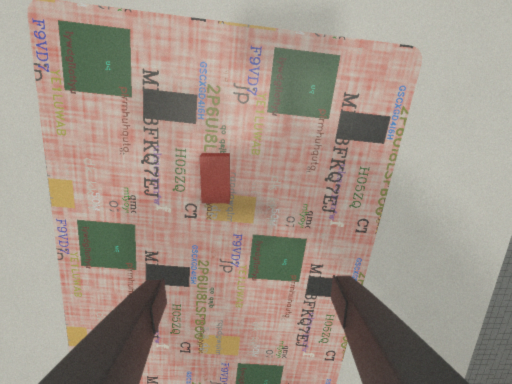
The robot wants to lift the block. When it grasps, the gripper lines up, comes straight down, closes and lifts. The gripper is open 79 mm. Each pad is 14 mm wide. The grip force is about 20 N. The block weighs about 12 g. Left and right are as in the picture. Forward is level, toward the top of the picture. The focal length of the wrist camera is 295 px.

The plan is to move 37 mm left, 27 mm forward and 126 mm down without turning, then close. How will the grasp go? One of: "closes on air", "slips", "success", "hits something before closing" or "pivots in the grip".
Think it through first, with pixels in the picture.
Open fingertips: (157, 169) and (250, 168)
Their height above the table: 3 mm
Way in: clear.
The fingers overlap it by 11 mm from their tips.
Width at the pads: 25 mm
Once gripped, the pads press on it head-on.
Weight: about 12 g
Center of mass: (215, 178), 8 mm horizontally from the middle of where it's gripped
The pads can hold that.
Answer: success

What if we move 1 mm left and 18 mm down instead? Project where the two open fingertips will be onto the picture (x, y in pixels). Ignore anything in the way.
(172, 269) and (320, 266)

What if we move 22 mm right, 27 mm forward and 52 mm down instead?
(219, 197) and (347, 195)
